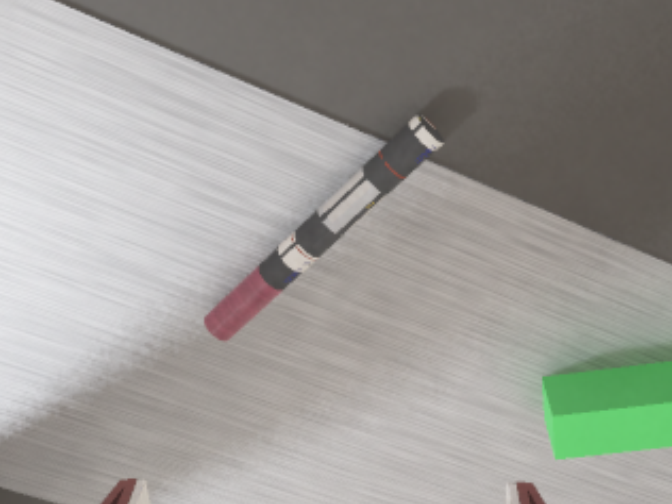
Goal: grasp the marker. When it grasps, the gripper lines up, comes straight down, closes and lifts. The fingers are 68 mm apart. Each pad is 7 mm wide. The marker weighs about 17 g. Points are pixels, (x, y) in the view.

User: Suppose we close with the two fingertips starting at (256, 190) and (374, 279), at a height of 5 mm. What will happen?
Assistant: It's held firmly, and lifts cleanly.
